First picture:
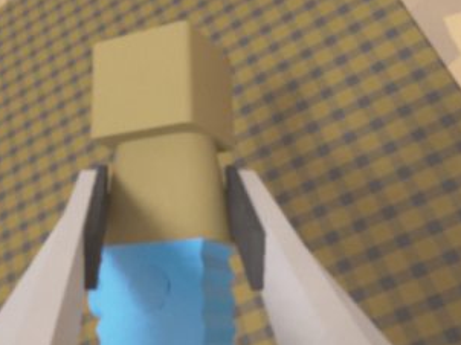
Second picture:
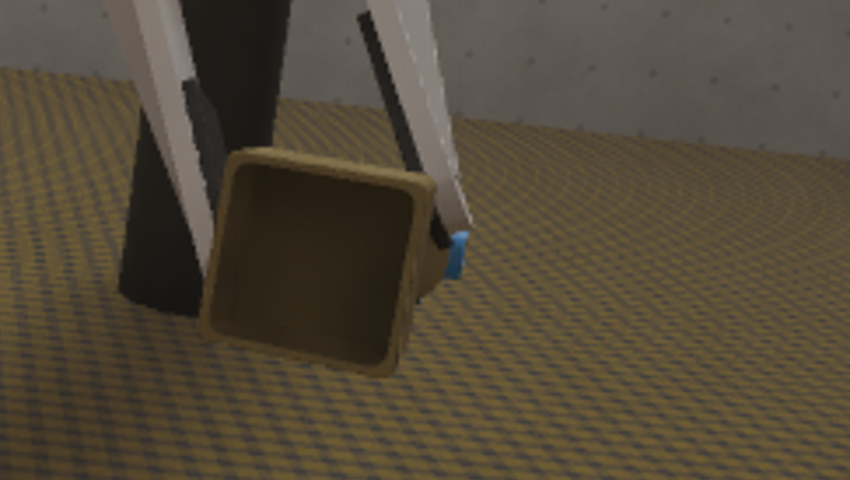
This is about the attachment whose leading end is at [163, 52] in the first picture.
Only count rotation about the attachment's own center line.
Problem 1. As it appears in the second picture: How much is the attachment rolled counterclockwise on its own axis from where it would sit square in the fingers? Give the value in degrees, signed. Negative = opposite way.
-30

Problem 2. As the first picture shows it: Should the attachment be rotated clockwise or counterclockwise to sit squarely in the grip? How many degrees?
Clockwise, 30°

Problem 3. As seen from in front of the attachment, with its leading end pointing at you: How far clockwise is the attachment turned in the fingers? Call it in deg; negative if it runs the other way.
30

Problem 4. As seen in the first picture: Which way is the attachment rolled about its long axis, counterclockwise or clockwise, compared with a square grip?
Counterclockwise
